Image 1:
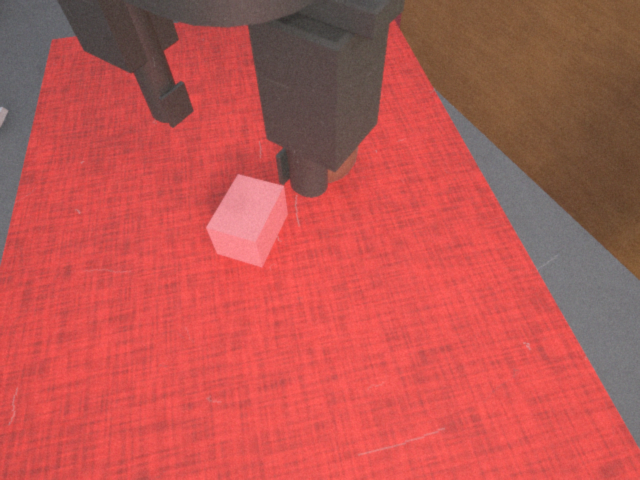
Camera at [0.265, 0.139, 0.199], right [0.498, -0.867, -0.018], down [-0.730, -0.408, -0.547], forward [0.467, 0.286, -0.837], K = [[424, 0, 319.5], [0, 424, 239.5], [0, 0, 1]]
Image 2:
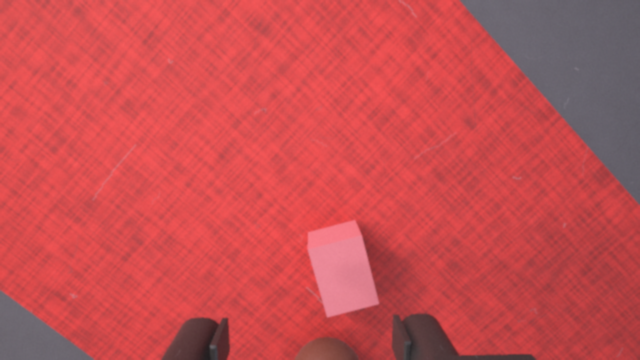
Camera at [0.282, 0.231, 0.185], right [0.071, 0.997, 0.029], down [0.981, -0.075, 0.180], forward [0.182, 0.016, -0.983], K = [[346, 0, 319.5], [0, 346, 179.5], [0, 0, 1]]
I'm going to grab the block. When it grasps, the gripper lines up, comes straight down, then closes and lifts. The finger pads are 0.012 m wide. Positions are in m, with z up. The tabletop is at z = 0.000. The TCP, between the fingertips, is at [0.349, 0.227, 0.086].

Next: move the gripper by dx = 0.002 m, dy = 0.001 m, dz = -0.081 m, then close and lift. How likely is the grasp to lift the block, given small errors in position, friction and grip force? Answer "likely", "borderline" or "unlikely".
unlikely

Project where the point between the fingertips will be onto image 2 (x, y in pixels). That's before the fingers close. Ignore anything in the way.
[312, 244]

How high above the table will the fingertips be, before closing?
0.005 m

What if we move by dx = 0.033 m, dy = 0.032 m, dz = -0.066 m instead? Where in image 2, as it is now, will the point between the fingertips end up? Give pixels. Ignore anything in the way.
[376, 307]

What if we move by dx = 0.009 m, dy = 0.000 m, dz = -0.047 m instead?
[312, 285]
